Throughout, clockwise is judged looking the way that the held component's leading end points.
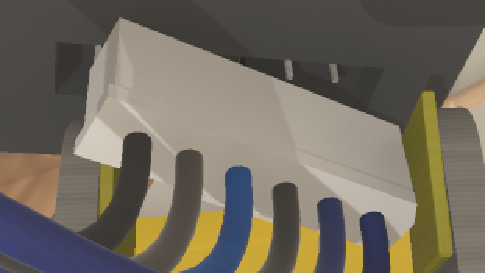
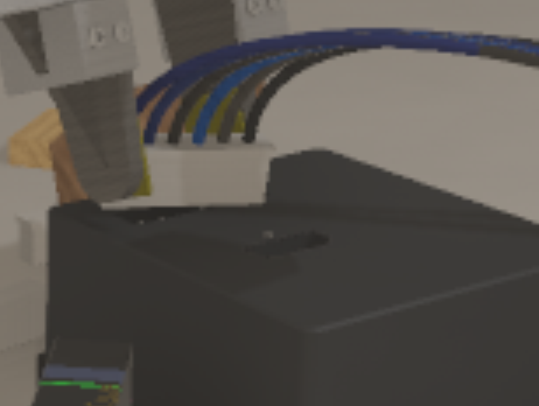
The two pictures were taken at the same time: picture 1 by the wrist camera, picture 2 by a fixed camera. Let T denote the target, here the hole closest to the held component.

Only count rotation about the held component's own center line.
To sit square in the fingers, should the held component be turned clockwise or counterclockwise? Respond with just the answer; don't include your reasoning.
counterclockwise
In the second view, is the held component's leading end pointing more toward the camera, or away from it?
away
